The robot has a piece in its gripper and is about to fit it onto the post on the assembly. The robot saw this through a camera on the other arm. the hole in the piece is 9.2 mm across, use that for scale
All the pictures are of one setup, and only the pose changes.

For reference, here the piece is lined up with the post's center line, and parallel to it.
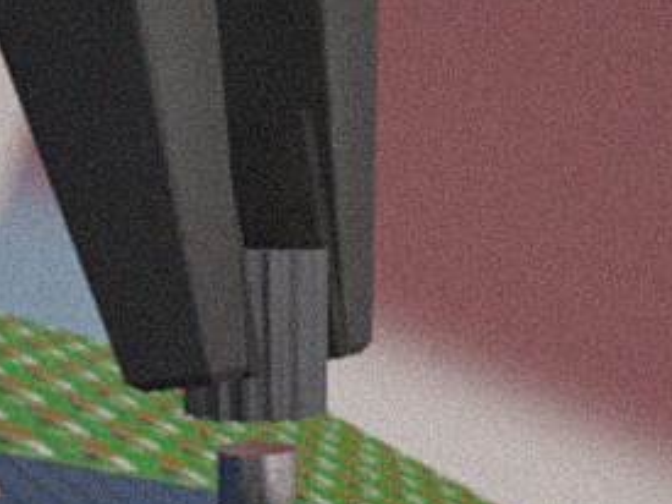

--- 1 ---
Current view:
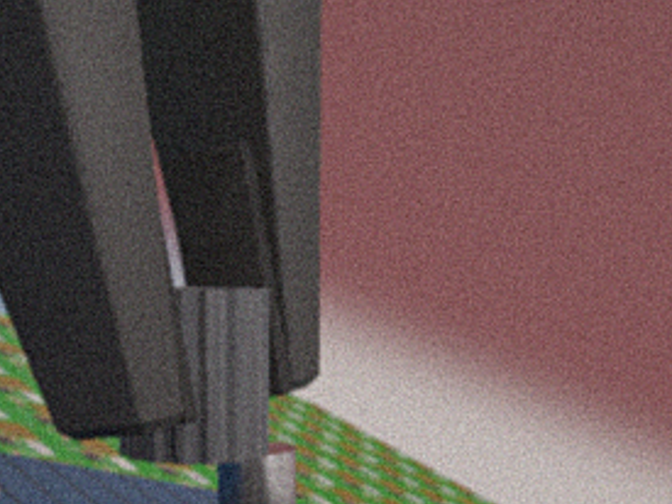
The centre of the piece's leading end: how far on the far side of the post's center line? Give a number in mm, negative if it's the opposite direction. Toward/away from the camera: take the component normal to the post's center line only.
-3.7

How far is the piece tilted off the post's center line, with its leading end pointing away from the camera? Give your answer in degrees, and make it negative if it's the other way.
-2

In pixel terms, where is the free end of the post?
(255,448)

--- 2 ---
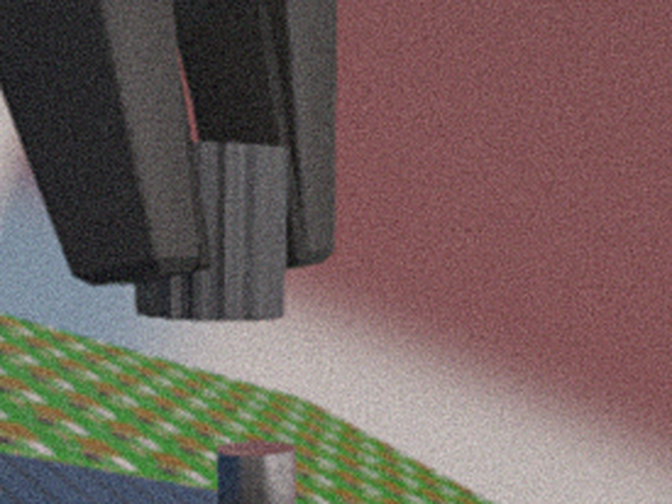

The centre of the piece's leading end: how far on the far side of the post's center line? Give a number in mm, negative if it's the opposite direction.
-0.5

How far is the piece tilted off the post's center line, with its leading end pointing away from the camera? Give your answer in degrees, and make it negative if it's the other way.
1

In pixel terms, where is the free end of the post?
(255,448)

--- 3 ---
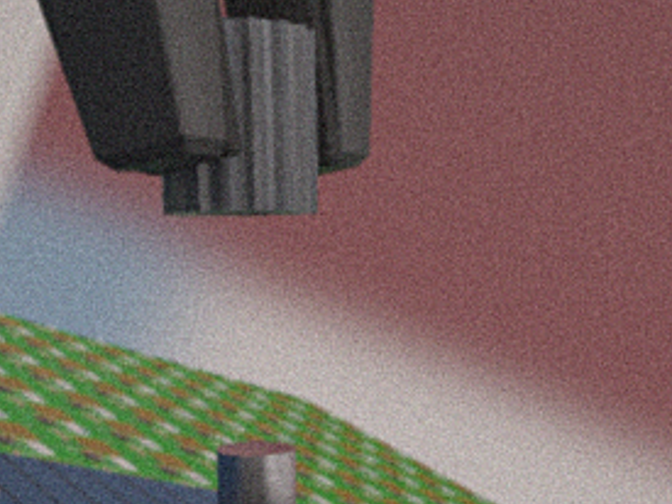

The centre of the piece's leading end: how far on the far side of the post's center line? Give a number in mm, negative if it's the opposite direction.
-3.9

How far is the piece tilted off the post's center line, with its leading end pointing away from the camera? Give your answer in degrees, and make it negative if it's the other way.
-2

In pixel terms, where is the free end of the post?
(255,448)

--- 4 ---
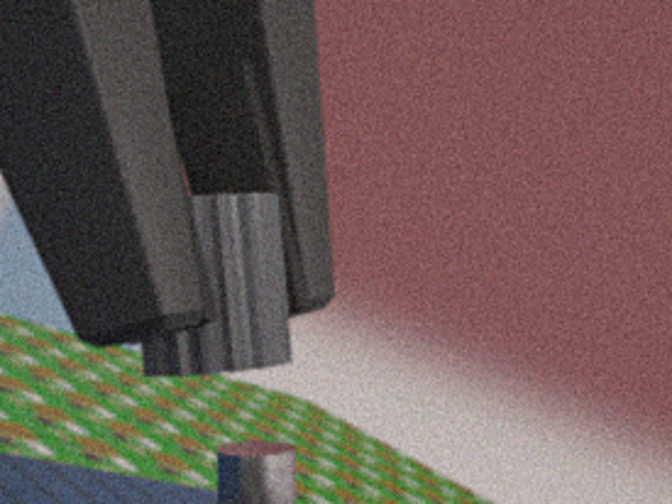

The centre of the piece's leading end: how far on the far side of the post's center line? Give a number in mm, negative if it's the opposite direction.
-2.7

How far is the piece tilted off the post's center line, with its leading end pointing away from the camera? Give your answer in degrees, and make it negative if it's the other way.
-3

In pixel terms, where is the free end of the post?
(255,448)

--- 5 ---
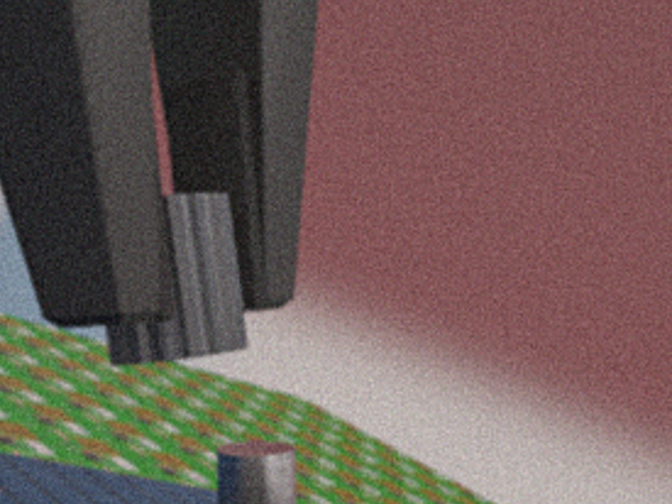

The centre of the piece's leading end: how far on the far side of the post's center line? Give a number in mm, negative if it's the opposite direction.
7.9

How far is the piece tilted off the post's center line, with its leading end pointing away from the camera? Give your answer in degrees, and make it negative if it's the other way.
-4

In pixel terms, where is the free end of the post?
(255,448)

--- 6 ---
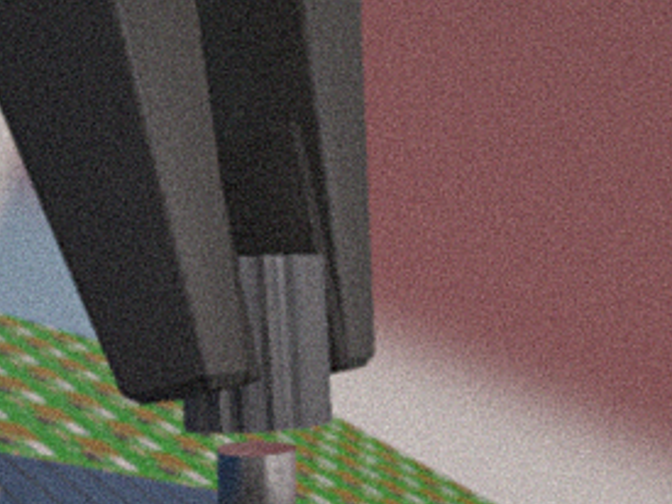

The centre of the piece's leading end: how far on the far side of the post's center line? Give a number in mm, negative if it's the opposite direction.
-4.3

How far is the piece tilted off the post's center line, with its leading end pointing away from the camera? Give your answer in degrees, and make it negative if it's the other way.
-5

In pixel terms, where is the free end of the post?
(255,448)

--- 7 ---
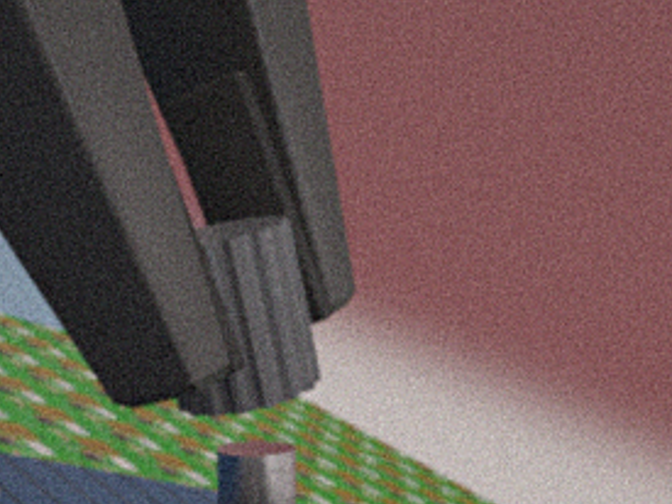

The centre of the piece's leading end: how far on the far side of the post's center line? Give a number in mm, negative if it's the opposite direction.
-1.2

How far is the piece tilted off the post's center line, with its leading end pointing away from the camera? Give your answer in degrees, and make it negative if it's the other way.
7

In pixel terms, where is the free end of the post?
(255,448)
